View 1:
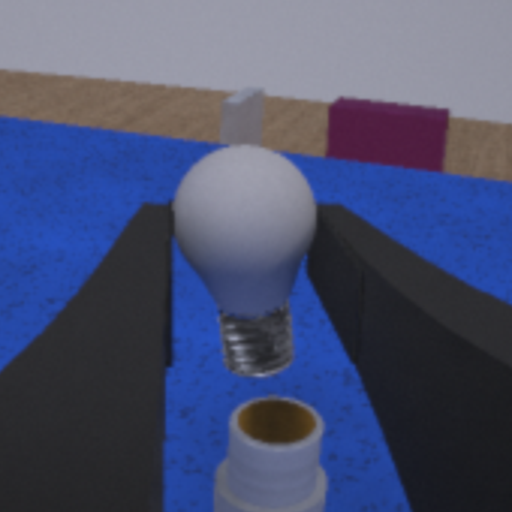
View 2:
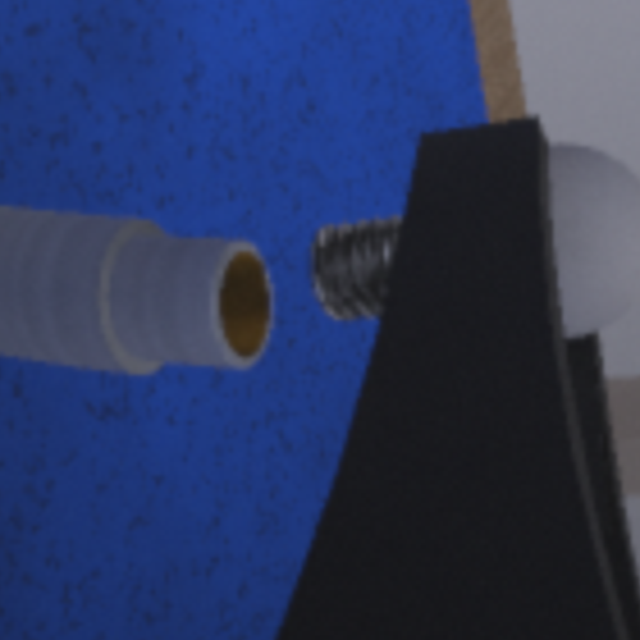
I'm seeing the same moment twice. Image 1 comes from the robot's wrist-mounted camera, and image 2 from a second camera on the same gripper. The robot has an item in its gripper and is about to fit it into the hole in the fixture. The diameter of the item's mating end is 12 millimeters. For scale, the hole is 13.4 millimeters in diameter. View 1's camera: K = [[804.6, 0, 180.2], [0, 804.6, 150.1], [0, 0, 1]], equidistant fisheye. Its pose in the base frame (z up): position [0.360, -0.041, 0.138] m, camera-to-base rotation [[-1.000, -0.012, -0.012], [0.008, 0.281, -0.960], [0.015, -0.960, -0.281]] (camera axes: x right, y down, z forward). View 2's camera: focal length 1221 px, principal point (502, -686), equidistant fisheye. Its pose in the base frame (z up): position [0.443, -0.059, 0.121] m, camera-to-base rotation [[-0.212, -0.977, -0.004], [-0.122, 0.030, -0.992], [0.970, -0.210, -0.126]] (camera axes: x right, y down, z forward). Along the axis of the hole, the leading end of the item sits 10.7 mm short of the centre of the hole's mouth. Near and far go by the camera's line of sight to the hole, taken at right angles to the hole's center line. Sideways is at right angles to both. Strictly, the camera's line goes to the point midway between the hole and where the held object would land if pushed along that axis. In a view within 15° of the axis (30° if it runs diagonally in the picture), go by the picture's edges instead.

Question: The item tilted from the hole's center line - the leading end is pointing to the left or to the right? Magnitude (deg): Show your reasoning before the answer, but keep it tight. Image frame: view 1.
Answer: Leading end at (259, 361)
30 mm back along its center line: (241, 191)
If it were straight, that would be at (269, 190)
The difference has a component of 28.2 px to the left
At about 6.59 px/mm, that's 28.2 / 6.59 = 4.3 mm
Its rear end leans asin(4.3 / 30) = 8° that way, so its leading end points to the right
Answer: 8 degrees right
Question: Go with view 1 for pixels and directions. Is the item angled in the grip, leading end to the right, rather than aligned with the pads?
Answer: Yes
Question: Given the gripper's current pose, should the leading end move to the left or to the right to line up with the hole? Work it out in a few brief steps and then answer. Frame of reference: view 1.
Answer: Leading end at (259, 361), hole at (276, 421)
Gap along the axis ≈ 10.7 mm
Pushed straight in, it lands at (255, 413)
Its miss has a component of 21.7 px to the left
Scale that way ≈ 5.86 px/mm
Offset = 21.7 / 5.86 = 3.7 mm
Answer: Right
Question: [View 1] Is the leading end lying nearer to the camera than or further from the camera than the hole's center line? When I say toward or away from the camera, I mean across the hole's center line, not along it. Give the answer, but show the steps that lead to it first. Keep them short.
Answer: View 1: leading end at (259, 361), hole at (276, 421)
View 2: leading end at (331, 273), hole at (245, 304)
Let g be the gap along the axis, d the offset away from view 1's camera, and s the offset to the right in view 1
s ≈ -3.7 mm
In view 1 it looks 9.8 mm out along the axis: 0.82 g + 0.58 d + 0.01 s = 9.8
In view 2 it looks -4.1 mm across the axis (down is positive): -0.63 d + 0.78 s = -4.1
Solving: g = 10.6 mm, d = 1.9 mm
Answer: Further
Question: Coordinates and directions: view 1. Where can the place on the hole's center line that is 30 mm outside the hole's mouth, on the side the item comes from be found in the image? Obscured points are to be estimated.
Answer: (289, 261)
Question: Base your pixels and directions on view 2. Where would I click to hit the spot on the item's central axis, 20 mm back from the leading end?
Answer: (503, 250)
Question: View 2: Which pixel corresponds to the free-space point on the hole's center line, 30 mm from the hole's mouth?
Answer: (509, 304)
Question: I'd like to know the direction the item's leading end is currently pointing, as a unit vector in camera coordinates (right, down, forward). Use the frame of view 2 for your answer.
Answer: [-0.93, 0.35, 0.11]
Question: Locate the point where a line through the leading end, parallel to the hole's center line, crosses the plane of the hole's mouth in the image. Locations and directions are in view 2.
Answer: (242, 271)
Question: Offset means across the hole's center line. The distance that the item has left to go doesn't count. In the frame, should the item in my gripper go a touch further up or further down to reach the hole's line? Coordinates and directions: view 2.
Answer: down
